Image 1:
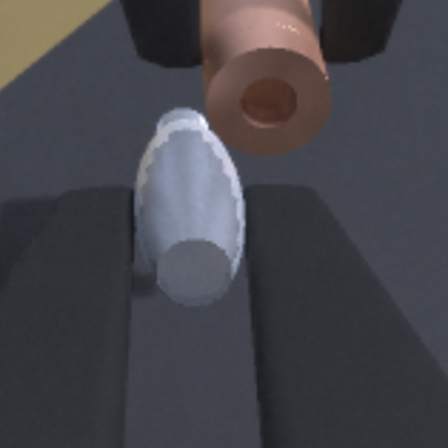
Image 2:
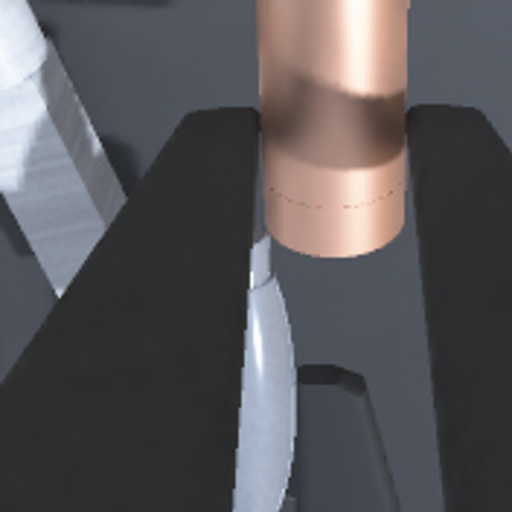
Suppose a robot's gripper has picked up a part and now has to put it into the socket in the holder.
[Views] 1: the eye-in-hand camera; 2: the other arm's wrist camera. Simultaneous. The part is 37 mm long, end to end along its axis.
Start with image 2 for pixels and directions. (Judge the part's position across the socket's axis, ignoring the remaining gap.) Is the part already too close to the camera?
No

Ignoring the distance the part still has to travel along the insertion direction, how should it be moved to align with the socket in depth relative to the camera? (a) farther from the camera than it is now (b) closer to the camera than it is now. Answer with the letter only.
b

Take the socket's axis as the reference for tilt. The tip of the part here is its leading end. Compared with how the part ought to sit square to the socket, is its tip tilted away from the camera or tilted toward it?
Away from the camera
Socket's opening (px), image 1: (268, 103)
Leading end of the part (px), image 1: (182, 132)
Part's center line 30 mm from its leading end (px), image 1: (192, 241)
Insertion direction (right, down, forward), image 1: [-0.02, -0.53, 0.85]
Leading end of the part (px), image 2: (240, 234)
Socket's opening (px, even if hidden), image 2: (334, 215)
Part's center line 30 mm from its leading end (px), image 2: (249, 456)
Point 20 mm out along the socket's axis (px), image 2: (336, 354)
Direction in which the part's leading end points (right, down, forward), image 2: [-0.02, -0.94, -0.33]
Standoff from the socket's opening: 4 mm
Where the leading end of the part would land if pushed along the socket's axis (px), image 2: (238, 208)
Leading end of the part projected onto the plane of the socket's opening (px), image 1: (181, 117)
